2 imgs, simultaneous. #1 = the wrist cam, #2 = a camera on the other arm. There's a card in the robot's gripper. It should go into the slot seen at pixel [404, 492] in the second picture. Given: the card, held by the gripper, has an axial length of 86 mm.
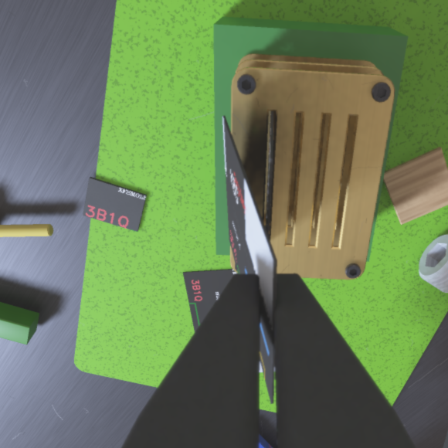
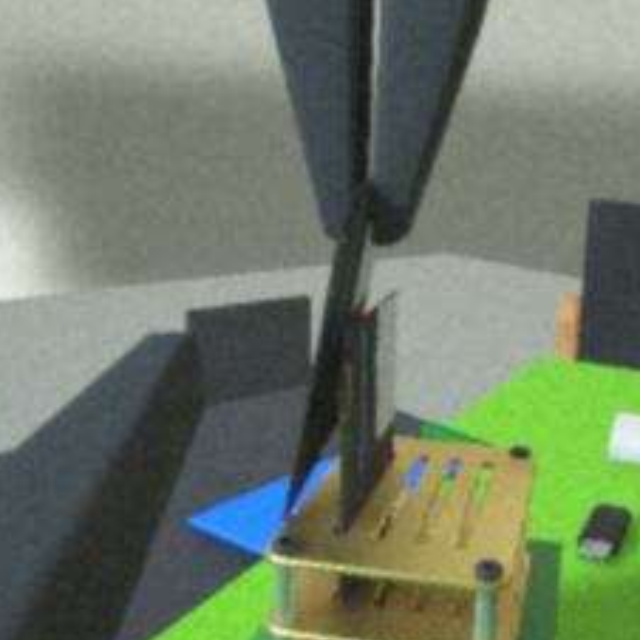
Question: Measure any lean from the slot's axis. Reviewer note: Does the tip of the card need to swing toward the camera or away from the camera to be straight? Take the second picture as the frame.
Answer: The tip needs to swing 11° toward the camera.
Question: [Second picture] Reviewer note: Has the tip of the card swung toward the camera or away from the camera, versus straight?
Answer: The tip has swung 11° away from the camera.
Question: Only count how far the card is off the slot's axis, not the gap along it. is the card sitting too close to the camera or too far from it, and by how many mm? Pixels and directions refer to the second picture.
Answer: too far from the camera, 8 mm
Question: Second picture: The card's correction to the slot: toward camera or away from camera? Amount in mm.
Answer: Toward camera, 8 mm.
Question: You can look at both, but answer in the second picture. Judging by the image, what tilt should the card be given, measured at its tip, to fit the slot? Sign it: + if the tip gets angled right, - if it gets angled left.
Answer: 10°
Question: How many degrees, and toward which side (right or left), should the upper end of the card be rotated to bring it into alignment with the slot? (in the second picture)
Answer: 10° to the left
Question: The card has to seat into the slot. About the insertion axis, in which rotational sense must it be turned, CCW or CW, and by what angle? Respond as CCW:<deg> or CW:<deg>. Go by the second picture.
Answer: CW:3
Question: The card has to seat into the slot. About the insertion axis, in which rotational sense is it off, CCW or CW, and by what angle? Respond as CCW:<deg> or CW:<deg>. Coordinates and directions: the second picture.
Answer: CCW:3
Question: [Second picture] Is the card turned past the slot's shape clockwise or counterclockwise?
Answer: counterclockwise
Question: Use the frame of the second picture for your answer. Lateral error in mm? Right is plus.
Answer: -25 mm
